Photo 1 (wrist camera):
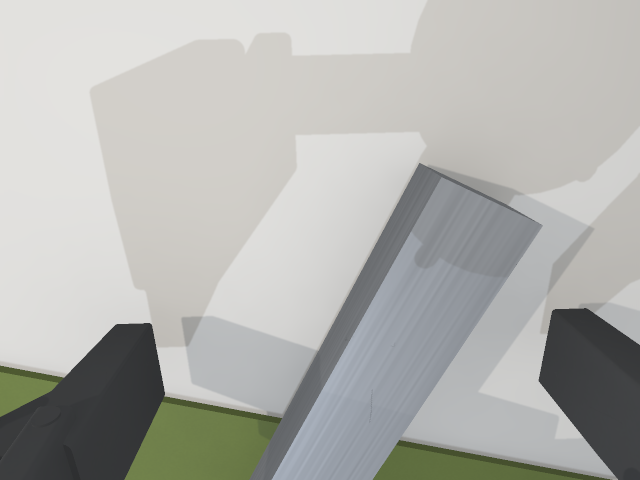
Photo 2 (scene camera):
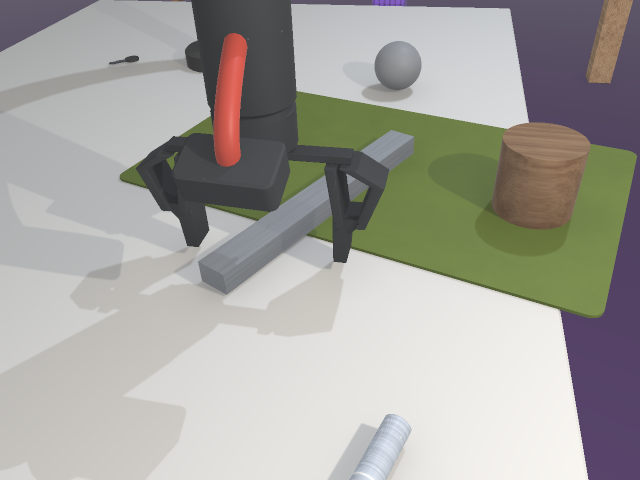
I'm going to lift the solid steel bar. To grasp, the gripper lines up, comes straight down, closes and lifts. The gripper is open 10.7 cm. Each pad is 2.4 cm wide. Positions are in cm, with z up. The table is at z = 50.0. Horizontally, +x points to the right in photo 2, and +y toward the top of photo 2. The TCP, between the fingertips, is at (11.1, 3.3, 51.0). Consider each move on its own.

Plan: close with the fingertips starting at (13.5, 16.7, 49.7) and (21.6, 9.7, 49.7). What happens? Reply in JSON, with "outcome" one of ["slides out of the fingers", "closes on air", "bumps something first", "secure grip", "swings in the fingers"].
{"outcome": "bumps something first"}

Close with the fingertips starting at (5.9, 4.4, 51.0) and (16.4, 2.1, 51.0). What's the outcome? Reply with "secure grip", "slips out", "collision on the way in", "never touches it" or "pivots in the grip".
pivots in the grip

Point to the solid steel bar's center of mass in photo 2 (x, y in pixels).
(322, 198)

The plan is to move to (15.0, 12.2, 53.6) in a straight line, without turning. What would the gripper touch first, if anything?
Nothing

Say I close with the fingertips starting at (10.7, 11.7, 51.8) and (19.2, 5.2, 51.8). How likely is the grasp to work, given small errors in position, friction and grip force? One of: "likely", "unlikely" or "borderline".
borderline

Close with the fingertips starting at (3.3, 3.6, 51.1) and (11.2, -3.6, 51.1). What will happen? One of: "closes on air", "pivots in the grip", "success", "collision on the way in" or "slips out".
pivots in the grip

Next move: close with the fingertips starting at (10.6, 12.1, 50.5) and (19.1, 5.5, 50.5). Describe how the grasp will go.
It's held firmly, and lifts cleanly.

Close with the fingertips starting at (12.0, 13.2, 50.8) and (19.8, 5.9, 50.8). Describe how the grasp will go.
It's held firmly, and lifts cleanly.

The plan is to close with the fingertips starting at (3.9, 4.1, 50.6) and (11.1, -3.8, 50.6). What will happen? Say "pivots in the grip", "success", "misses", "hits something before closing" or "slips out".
pivots in the grip
